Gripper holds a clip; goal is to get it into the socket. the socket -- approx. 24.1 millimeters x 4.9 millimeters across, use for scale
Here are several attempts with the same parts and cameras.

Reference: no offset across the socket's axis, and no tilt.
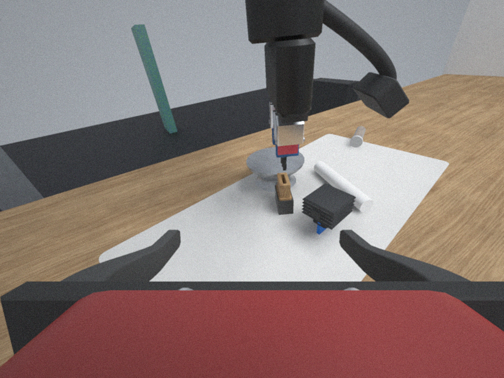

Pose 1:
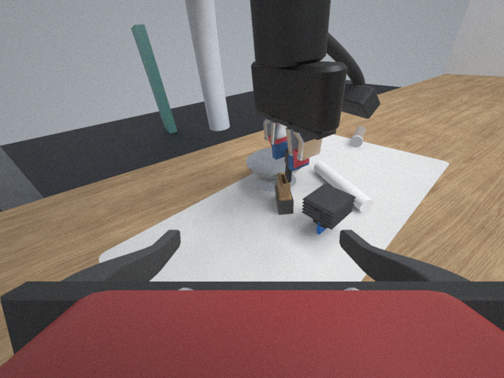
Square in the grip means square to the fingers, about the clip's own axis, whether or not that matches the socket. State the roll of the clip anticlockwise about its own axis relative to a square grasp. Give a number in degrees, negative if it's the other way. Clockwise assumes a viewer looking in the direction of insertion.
-25.7

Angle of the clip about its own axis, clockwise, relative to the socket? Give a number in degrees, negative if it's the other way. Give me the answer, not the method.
-1.0
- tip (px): [287, 178]

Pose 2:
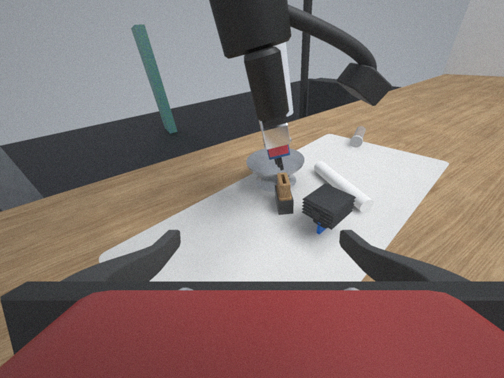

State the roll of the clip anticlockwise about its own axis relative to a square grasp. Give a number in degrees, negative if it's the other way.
13.3

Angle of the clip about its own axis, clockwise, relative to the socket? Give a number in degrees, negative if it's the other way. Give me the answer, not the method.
-13.3
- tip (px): [279, 166]

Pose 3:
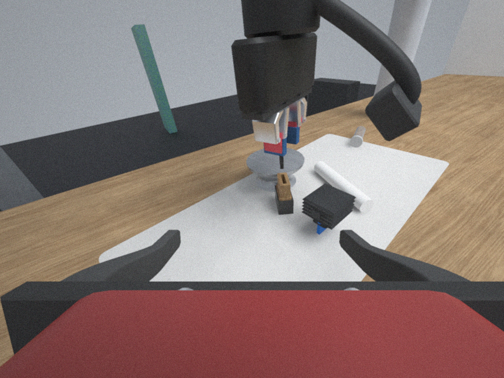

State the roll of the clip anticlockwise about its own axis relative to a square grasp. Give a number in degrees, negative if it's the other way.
30.8

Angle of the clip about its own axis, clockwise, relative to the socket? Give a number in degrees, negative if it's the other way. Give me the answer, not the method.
5.0
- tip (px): [281, 164]

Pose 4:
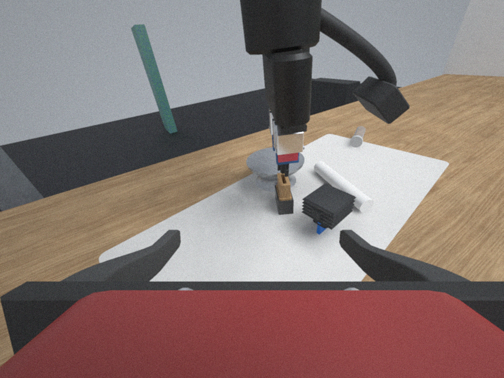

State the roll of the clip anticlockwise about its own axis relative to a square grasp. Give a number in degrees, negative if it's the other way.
20.8

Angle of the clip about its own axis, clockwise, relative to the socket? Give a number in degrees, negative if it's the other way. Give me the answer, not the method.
-21.0
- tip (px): [282, 173]
